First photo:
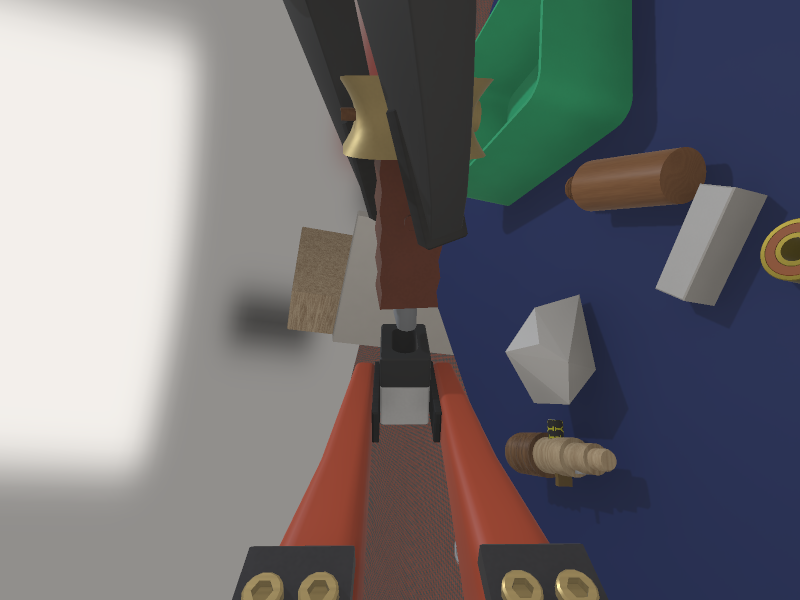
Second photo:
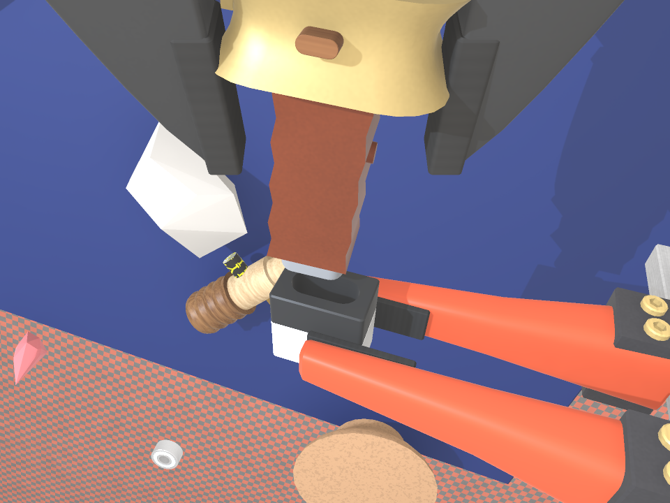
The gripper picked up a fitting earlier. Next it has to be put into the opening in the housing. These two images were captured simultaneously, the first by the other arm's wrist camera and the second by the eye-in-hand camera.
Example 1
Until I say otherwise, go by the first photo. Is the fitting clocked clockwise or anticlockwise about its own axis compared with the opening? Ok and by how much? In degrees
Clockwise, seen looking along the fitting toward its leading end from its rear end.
anticlockwise, 6°

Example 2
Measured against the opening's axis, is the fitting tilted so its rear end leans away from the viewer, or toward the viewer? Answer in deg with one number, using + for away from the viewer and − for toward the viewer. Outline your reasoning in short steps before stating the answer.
Leading end at [404, 319]
30 mm back along its center line: [406, 229]
If it were straight, that would be at [405, 227]
The difference has a component of 1.7 px toward the viewer
At about 0.73 px/mm, that's 1.7 / 0.73 = 2.3 mm
Its rear end leans asin(2.3 / 30) = 4° that way, so its leading end points away from the viewer
=> -4

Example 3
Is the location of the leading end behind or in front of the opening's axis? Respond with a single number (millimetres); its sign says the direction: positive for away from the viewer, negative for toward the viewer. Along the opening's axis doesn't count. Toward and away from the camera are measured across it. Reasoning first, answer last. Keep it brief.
The first photo: leading end at [404, 319], opening at [404, 339]
The second photo: leading end at [312, 267], opening at [325, 286]
Let g be the gap along the axis, d the offset away from the first photo's camera, and s the offset to the right in the first photo
s ≈ -0.1 mm
In the first photo it looks 6.4 mm out along the axis: 0.89 g + 0.46 d = 6.4
In the second photo it looks -3.3 mm across the axis (right is positive): -0.94 d + 0.34 s = -3.3
Solving: g = 5.4 mm, d = 3.5 mm
=> 3.5

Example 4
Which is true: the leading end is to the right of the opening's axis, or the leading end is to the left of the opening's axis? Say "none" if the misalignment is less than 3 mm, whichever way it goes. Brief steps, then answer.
Leading end at [404, 319], opening at [404, 339]
Gap along the axis ≈ 5.4 mm
Pushed straight in, it lands at [404, 334]
Its miss has a component of 0.2 px to the left
Scale that way ≈ 3.1 px/mm
Offset = 0.2 / 3.1 = 0.1 mm
=> none

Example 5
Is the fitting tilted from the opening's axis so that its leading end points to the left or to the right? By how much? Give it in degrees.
left, 1°

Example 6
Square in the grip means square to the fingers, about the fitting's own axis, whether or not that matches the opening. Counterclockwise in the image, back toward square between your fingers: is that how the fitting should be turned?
Yes

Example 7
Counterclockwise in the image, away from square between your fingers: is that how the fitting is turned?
No

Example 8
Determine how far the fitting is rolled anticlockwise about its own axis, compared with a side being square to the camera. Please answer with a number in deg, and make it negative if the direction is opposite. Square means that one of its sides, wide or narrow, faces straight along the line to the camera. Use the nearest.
9
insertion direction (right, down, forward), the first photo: [-0.01, 0.92, 0.38]
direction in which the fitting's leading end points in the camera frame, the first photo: [-0.02, 0.89, 0.45]
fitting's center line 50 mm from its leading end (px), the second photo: [335, 67]
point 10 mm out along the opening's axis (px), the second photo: [326, 256]
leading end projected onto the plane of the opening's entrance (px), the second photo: [312, 282]
